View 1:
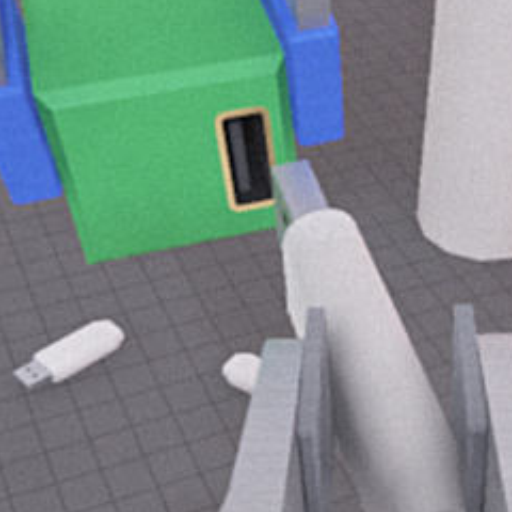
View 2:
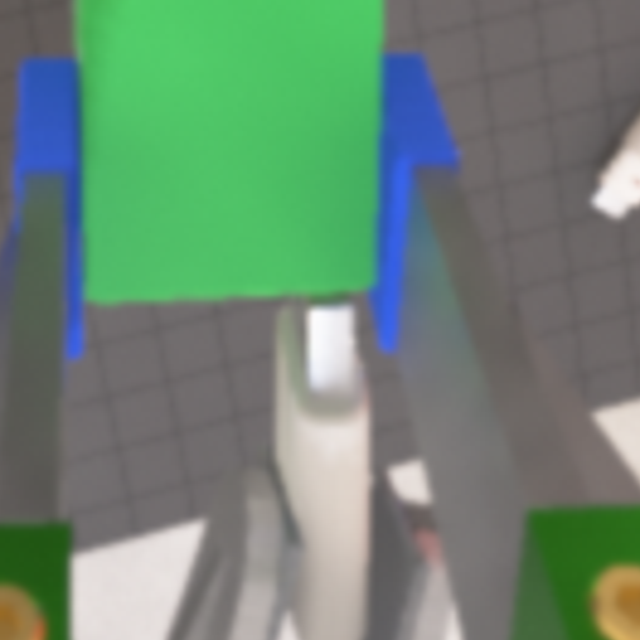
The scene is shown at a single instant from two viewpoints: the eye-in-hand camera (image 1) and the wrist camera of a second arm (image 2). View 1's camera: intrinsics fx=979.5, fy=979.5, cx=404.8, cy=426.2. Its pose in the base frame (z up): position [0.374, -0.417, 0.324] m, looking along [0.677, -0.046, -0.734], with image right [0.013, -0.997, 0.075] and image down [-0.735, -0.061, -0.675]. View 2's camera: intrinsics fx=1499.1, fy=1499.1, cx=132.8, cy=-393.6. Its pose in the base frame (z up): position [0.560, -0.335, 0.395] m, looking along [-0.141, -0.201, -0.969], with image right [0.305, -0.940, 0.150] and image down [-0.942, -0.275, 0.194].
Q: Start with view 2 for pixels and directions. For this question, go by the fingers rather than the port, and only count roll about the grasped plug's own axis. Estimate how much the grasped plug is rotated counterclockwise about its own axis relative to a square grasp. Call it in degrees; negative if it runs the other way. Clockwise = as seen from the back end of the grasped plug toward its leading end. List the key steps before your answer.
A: Across its leading end, its midline runs from [300, 269] to [341, 265]
Square in the fingers, that would run from [300, 268] to [341, 266]
So it's rolled about 2° clockwise
Answer: -2

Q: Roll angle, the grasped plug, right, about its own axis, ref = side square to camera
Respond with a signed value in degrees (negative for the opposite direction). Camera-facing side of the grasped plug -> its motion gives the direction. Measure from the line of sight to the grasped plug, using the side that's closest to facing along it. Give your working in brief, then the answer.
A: Across its leading end, its midline runs from [300, 269] to [341, 265]
Square to the camera, that would run from [300, 266] to [341, 268]
So it's rolled about 11° right
Answer: 11

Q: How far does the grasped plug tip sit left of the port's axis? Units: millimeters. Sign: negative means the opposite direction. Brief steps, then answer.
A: Leading end at [321, 267], port at [291, 228]
Gap along the axis ≈ 6.5 mm
Pushed straight in, it lands at [322, 213]
Its miss has a component of 30.2 px right
Scale that way ≈ 9.4 px/mm
Offset = 30.2 / 9.4 = 3.2 mm
Answer: -3.2

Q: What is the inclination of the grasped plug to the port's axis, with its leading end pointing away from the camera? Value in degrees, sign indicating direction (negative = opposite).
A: -6

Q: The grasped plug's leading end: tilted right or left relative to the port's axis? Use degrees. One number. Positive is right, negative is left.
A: -1

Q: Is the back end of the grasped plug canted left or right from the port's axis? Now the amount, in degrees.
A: 1° right

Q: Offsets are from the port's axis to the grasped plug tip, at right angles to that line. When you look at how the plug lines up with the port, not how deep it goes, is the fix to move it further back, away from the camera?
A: No

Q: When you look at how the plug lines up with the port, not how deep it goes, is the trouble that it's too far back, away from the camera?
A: Yes
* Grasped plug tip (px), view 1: [291, 201]
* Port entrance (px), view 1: [248, 160]
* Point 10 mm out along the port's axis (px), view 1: [265, 206]
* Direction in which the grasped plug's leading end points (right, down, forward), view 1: [-0.33, -0.77, 0.55]
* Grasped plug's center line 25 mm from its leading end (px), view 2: [320, 449]
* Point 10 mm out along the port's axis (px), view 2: [290, 312]
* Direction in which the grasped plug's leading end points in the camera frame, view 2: [-0.03, -0.96, -0.29]
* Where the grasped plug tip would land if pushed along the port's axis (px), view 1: [280, 172]
